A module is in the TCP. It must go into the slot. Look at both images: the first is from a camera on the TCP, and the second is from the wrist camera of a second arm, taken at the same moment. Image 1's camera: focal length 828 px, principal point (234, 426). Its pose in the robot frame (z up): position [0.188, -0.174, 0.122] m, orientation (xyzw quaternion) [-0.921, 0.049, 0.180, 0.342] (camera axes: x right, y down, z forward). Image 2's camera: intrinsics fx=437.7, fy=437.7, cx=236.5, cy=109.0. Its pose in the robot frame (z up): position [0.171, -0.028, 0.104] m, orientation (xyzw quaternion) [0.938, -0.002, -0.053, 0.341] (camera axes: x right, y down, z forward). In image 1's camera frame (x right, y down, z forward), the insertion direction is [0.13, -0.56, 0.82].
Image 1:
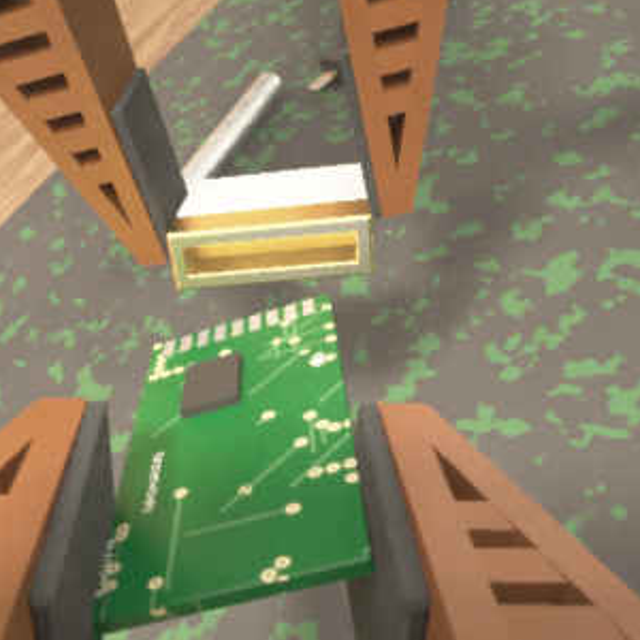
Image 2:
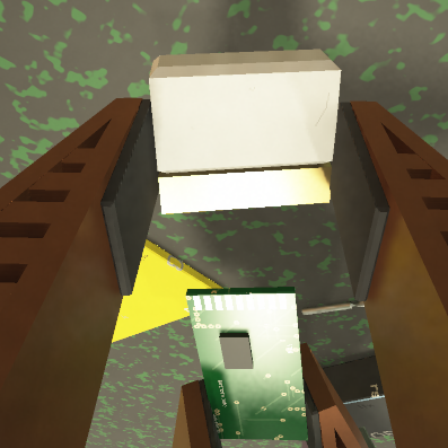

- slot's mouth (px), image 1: (269, 255)
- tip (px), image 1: (241, 325)
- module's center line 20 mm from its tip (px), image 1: (236, 419)
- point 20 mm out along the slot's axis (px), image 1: (251, 324)
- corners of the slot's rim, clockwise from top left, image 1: (183, 248), (355, 233), (357, 261), (188, 276)
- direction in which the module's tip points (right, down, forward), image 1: [0.03, -0.53, 0.85]
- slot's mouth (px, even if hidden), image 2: (244, 195)
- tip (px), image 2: (239, 290)
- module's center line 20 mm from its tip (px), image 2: (251, 364)
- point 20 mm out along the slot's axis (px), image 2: (244, 285)
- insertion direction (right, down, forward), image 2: [-0.01, -0.92, -0.40]
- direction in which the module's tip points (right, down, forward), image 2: [-0.12, -0.91, -0.39]
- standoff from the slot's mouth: 20.7 mm
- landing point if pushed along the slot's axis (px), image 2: (238, 196)
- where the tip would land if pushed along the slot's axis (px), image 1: (261, 253)
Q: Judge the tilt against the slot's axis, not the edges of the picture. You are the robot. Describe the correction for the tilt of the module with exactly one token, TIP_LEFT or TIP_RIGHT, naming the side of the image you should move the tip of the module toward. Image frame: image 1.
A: TIP_RIGHT
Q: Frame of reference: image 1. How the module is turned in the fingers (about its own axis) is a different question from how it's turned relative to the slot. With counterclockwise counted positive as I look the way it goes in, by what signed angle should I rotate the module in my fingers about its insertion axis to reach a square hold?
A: -20°
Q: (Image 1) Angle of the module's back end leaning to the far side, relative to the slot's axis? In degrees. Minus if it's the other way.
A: -3
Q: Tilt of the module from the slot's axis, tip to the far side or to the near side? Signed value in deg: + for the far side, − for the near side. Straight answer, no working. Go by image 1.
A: 3
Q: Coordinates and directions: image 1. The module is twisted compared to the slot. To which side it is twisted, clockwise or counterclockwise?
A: Counterclockwise
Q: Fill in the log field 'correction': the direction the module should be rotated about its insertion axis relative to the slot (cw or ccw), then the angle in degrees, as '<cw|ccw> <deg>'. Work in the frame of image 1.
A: cw 11
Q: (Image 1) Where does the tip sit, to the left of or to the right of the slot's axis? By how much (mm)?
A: 1.1 mm left
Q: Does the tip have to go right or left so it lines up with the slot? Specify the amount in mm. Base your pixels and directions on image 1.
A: 1.1 mm right
